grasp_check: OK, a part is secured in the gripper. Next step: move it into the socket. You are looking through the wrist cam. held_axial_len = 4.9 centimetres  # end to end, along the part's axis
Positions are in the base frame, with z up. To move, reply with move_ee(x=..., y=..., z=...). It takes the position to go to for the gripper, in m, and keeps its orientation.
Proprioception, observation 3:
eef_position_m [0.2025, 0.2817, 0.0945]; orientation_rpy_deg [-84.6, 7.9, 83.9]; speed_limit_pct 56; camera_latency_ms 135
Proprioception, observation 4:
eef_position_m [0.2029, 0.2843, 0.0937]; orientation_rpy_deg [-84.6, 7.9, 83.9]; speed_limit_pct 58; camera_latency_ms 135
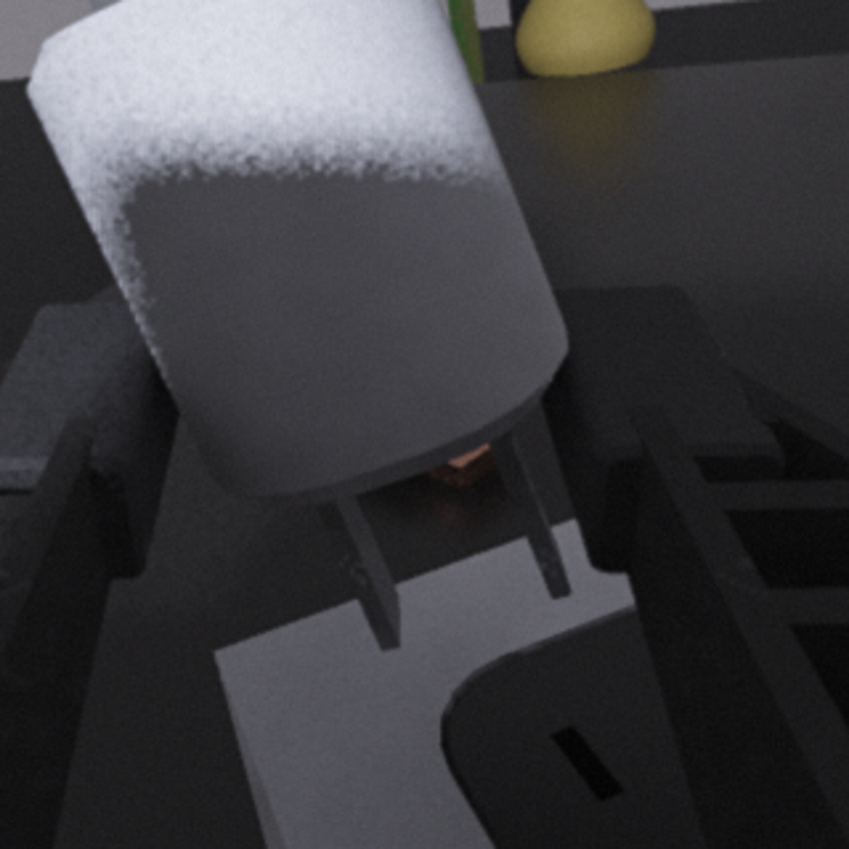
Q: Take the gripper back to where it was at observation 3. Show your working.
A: Now at [0.2029, 0.2843, 0.0937]
Move by [-0.0004, -0.0026, 0.0008]
x: 0.2029 - 0.0004 = 0.2025
y: 0.2843 - 0.0026 = 0.2817
z: 0.0937 + 0.0008 = 0.0945
=> move_ee(x=0.2025, y=0.2817, z=0.0945)
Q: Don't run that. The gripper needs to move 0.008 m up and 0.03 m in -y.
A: move_ee(x=0.2029, y=0.2543, z=0.1017)
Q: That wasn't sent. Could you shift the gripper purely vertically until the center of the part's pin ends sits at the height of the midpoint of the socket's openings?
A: move_ee(x=0.2029, y=0.2843, z=0.0825)
